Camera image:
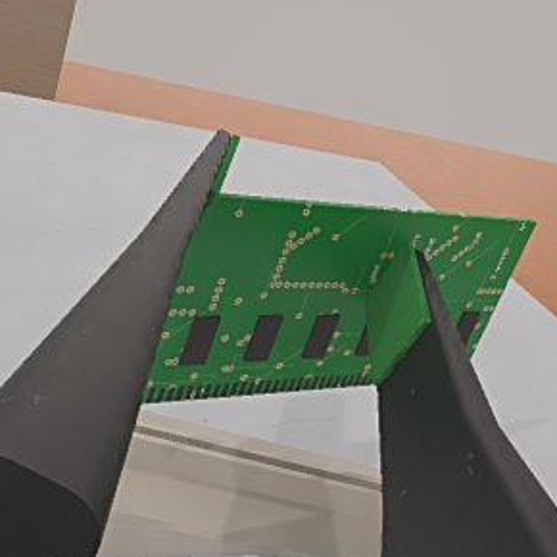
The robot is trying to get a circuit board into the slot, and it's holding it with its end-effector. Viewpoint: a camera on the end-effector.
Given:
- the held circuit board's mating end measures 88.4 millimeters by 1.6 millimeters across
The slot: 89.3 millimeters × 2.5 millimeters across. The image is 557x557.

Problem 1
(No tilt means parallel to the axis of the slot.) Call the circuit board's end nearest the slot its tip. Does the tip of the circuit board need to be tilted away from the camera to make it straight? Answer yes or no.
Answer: no

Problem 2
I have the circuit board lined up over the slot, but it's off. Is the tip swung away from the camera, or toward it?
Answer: Away from the camera.

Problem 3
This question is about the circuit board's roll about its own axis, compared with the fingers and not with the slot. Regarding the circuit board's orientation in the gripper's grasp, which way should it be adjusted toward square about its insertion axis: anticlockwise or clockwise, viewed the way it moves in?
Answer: Clockwise

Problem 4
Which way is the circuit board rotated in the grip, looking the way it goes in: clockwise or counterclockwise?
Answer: counterclockwise

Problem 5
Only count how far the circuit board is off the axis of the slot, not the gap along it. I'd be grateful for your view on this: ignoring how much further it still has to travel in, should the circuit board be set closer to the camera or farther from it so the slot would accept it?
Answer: closer

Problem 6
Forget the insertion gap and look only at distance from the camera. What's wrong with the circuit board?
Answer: Too far from the camera.

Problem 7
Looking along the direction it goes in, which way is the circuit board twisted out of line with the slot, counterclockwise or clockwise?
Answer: It's twisted 30° counterclockwise out of line.

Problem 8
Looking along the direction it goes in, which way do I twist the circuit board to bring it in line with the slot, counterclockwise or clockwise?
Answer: Twist it 30° clockwise.

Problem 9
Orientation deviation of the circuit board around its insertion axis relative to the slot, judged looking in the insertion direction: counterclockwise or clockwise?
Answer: counterclockwise

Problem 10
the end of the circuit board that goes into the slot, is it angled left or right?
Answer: left

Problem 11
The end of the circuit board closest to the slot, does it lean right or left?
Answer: It leans left.
